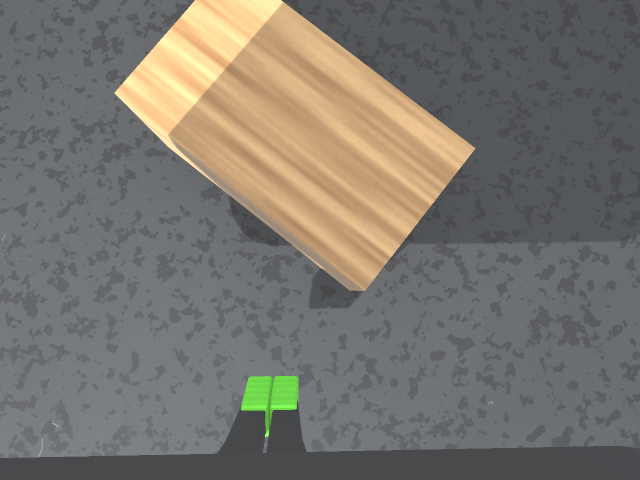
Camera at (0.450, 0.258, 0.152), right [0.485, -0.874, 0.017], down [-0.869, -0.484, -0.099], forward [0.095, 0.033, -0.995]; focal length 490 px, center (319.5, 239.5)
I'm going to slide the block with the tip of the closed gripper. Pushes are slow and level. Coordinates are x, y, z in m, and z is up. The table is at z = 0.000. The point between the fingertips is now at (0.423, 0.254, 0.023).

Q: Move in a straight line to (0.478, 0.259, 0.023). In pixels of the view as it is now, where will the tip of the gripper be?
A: (359, 198)

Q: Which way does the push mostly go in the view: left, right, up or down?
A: up

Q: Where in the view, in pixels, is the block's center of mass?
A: (297, 148)

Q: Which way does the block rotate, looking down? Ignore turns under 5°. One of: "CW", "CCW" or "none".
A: CCW
